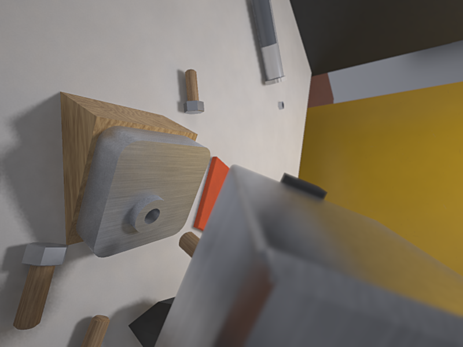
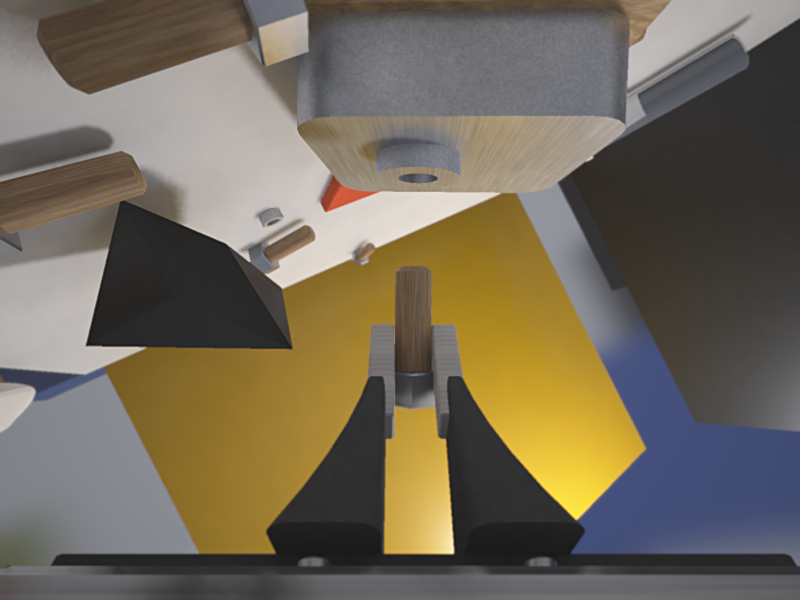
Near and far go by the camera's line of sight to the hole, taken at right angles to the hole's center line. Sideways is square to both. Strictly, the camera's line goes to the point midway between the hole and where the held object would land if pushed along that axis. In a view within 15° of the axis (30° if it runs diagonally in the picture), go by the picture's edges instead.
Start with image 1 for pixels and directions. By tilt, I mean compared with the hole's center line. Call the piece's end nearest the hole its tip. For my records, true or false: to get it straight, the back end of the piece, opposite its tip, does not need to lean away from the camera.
False
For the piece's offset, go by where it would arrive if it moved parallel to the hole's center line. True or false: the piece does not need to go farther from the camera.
True
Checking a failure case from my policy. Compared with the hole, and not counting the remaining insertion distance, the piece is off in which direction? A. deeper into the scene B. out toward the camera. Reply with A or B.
A
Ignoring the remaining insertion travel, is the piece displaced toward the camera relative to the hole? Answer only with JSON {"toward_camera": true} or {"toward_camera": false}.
{"toward_camera": false}
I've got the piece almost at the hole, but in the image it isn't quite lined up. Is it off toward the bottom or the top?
top
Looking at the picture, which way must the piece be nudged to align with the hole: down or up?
Down
